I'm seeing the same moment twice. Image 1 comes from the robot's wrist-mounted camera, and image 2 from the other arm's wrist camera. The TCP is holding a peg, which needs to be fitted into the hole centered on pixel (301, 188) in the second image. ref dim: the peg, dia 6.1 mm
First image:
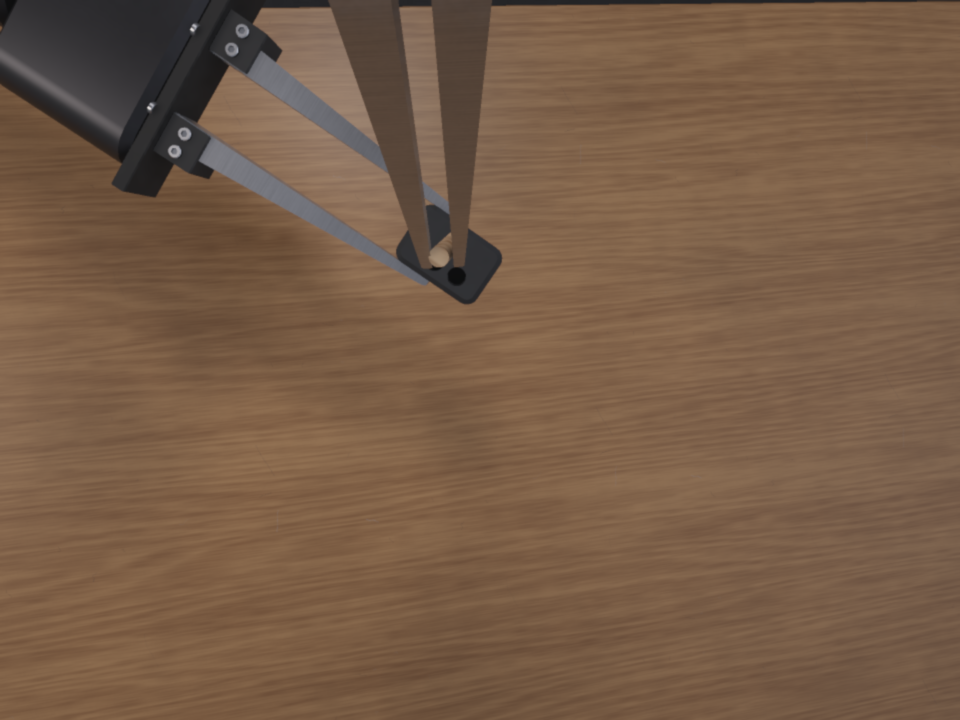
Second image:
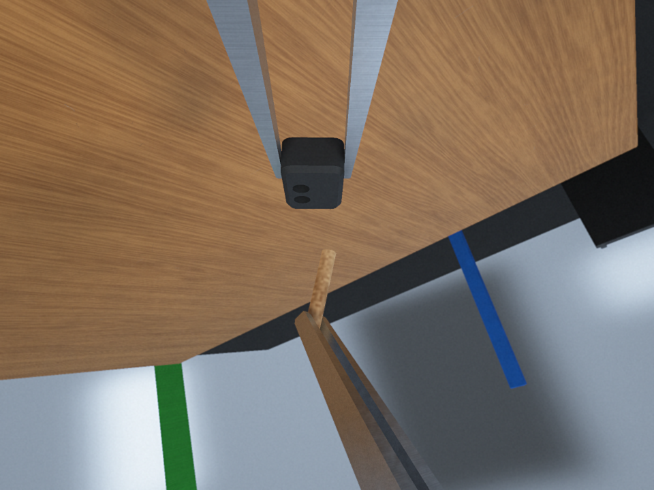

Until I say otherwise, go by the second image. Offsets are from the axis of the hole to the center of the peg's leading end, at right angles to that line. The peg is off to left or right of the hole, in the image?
Right

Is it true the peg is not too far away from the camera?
No

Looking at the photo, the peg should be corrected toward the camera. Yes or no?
Yes

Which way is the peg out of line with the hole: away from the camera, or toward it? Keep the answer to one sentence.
It is out of line away from the camera.

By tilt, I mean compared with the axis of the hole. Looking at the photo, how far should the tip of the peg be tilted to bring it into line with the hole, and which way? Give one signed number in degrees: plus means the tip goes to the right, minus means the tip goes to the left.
-12°
